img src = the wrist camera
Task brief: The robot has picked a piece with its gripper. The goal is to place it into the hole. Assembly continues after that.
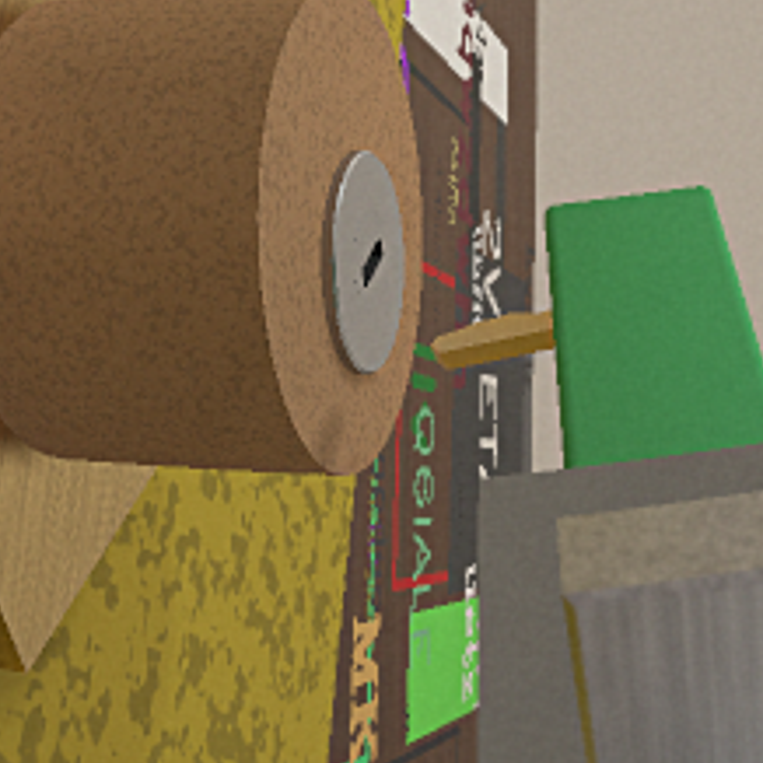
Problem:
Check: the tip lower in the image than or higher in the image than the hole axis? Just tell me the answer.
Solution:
lower

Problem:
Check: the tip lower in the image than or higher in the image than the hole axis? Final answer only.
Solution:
lower

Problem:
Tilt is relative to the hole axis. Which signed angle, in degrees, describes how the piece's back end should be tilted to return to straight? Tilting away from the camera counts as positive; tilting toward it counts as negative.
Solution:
+17°

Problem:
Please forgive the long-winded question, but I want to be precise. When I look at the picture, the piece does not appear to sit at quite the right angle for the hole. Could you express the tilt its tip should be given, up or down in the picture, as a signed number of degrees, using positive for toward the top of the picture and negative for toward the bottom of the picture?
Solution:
+10°

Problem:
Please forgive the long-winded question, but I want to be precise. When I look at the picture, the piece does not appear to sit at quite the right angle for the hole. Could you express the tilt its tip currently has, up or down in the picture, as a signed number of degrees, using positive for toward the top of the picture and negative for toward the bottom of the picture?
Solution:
-10°

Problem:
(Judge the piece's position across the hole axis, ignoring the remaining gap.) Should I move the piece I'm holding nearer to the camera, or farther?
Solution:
I should move it farther.

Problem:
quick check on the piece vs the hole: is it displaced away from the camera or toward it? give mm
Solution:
toward the camera, 4.5 mm

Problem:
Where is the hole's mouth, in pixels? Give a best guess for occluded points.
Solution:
[372, 262]

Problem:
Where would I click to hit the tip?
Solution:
[438, 349]

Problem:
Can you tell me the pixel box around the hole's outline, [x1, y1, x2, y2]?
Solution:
[361, 236, 382, 289]

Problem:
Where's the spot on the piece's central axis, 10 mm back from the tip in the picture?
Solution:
[504, 335]

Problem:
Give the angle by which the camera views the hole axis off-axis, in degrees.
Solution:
72

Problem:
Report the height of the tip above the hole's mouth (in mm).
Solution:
10.4
